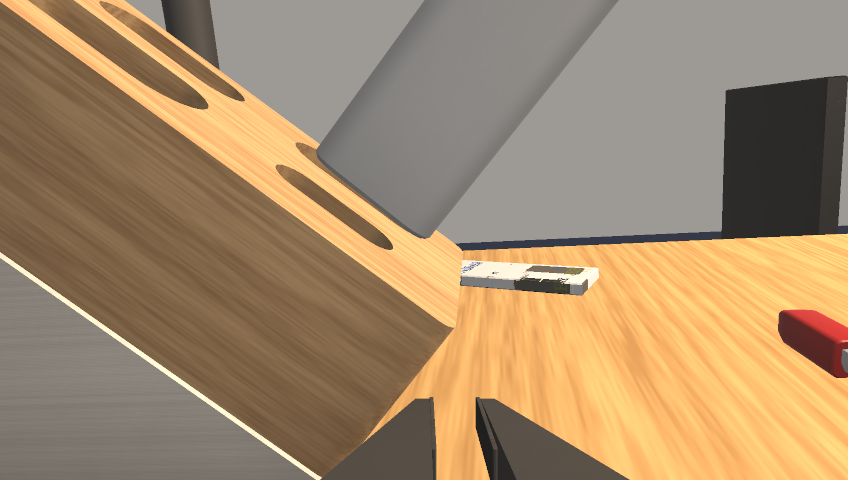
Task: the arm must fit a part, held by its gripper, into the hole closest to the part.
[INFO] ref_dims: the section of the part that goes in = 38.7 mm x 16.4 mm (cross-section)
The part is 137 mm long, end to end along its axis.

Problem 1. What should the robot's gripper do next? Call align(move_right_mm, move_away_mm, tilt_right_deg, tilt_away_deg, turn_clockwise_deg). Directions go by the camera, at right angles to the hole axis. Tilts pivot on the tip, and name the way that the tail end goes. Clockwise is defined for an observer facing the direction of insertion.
align(-6.3, 0.9, -2, -1, -2)
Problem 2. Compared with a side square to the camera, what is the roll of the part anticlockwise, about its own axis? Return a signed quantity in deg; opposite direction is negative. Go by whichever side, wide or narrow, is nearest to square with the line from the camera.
-5
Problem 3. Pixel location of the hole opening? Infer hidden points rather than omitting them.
(335, 206)
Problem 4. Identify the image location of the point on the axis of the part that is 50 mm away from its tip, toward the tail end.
(487, 44)
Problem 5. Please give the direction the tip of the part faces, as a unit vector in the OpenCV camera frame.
[-0.61, 0.77, 0.18]
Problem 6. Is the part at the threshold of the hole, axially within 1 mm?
no
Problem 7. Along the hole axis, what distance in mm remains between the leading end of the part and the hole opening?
8 mm
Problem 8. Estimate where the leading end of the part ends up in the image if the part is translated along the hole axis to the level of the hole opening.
(354, 220)
